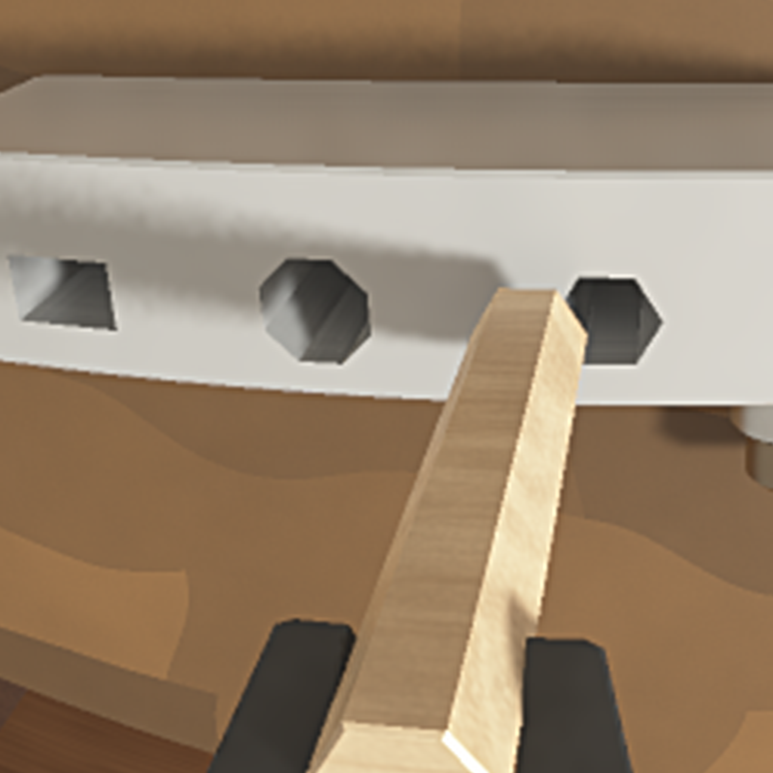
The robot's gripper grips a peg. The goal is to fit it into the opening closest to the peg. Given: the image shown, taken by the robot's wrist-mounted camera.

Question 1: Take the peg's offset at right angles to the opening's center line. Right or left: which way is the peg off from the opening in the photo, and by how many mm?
Left, 10 mm
